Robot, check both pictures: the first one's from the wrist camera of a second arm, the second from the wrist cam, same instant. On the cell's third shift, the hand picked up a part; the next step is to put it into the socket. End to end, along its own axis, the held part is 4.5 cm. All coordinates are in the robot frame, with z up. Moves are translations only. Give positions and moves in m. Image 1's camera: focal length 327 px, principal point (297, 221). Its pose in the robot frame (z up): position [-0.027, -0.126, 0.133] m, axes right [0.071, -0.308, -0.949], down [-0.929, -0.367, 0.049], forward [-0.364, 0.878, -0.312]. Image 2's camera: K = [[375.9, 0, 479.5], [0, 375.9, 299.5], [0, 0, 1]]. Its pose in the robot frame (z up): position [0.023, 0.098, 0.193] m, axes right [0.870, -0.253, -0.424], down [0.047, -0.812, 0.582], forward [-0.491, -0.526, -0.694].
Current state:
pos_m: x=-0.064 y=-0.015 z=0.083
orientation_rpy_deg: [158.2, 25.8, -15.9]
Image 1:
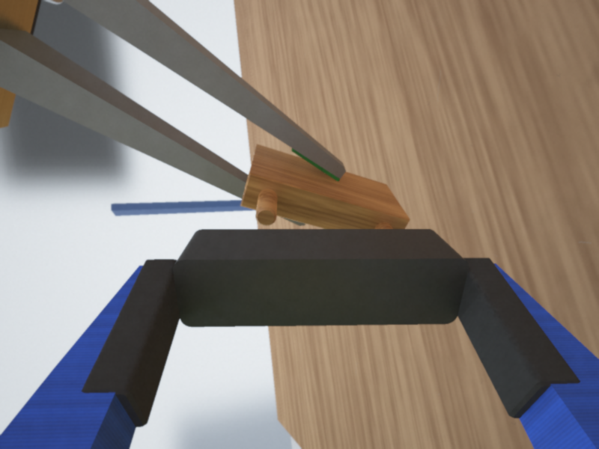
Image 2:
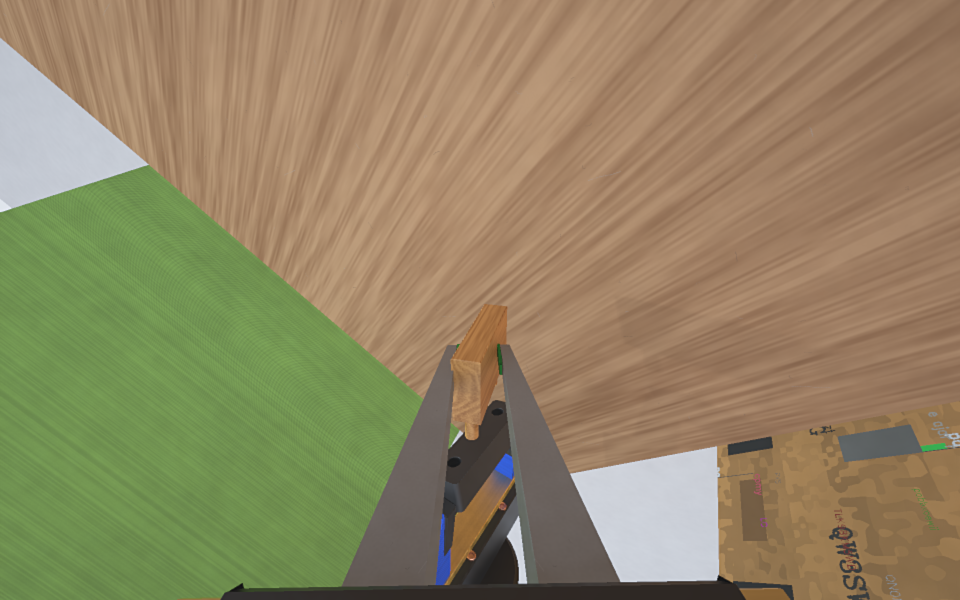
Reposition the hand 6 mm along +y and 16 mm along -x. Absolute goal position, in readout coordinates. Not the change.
x=-0.080 y=-0.009 z=0.083
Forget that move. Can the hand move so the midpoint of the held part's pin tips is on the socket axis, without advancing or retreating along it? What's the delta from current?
x=-0.002 y=0.001 z=0.005
